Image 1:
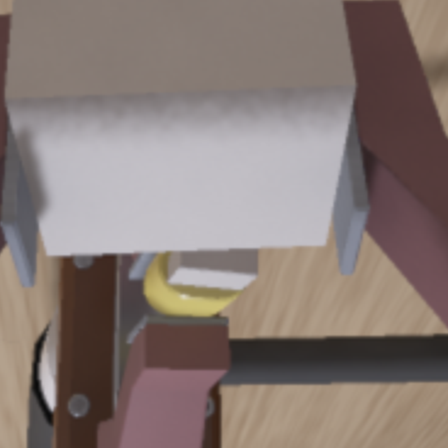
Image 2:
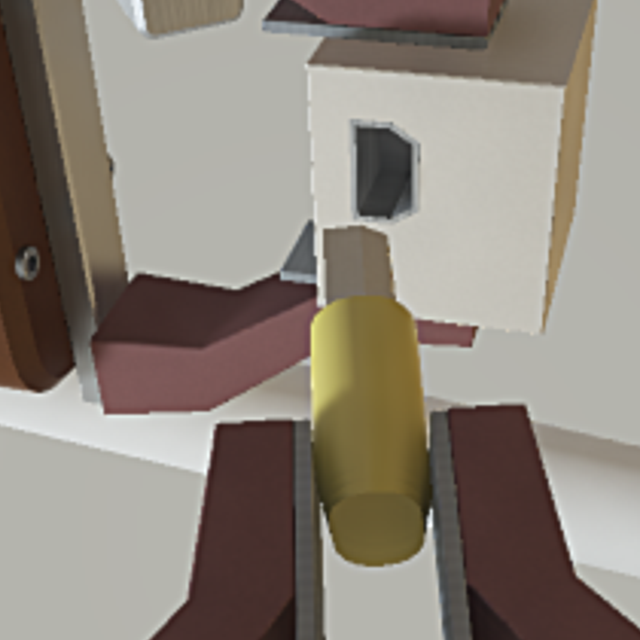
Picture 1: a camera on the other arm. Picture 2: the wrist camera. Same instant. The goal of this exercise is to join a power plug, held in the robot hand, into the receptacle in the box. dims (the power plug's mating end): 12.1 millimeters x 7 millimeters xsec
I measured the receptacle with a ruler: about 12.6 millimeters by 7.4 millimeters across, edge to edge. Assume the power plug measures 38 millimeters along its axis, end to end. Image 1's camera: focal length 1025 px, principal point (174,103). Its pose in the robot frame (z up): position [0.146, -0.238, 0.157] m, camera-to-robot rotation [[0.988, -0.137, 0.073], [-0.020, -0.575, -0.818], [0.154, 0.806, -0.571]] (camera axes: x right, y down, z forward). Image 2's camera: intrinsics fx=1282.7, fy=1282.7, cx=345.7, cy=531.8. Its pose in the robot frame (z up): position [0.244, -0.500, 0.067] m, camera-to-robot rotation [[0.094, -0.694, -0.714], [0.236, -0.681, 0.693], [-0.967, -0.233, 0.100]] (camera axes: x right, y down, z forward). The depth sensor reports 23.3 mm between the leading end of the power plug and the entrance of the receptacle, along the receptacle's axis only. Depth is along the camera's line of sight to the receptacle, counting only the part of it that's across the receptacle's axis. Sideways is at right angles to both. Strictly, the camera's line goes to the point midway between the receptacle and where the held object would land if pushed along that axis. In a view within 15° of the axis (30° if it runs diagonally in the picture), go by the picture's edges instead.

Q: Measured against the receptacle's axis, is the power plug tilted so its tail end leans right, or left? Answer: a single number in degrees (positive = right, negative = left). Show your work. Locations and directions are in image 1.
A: Tip at (219,249)
30 mm back along its center line: (188,283)
If it were straight, that would be at (218,330)
The difference has a component of 31.3 px left
At about 5.65 px/mm, that's 31.3 / 5.65 = 5.5 mm
Its tail end leans asin(5.5 / 30) = 11° that way, so its tip points right
=> -11
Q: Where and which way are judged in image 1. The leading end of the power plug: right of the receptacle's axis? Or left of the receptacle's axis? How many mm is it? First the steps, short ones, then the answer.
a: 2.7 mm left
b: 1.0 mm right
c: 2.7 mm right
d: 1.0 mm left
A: Tip at (219,249), receptacle at (213,184)
Gap along the axis ≈ 23.3 mm
Pushed straight in, it lands at (221,166)
Its miss has a component of 7.2 px right
Scale that way ≈ 7.55 px/mm
Offset = 7.2 / 7.55 = 1.0 mm
=> b
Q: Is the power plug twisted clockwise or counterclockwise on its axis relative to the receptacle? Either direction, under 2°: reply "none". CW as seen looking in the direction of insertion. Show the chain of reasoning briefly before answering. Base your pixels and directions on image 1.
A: Across its tip, its midline runs from (180,245) to (258,253)
Matched to the receptacle, that would run from (180,248) to (258,250)
So it's rolled about 5° counterclockwise
=> Counterclockwise
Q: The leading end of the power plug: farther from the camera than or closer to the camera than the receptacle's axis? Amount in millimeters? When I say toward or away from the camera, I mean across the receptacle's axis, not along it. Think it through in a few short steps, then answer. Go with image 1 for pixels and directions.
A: Image 1: tip at (219,249), receptacle at (213,184)
Image 2: tip at (360,265), receptacle at (384,174)
Let g be the gap along the axis, d the offset away from image 1's camera, and s the offset to the right in image 1
s ≈ 0.9 mm
In image 1 it looks 9.8 mm out along the axis: 0.52 g - 0.85 d + 0.01 s = 9.8
In image 2 it looks 2.1 mm across the axis (right is positive): 0.89 d - 0.46 s = 2.1
Solving: g = 23.4 mm, d = 2.8 mm
=> Farther, 2.8 mm
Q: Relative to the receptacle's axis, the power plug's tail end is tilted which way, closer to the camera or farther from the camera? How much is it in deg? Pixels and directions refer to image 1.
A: Farther, 16°
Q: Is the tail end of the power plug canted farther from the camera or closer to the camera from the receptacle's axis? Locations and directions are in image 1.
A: Farther
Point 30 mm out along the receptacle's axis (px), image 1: (213,285)
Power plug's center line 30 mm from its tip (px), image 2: (373,468)
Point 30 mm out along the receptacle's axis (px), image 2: (322,303)
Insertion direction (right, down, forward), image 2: [0.25, -0.67, 0.69]
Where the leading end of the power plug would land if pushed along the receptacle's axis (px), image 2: (405,168)
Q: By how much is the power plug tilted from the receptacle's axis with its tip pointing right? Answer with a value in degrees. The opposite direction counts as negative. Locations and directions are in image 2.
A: -19
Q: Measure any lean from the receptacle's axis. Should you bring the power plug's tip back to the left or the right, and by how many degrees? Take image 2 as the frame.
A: The right, 19°
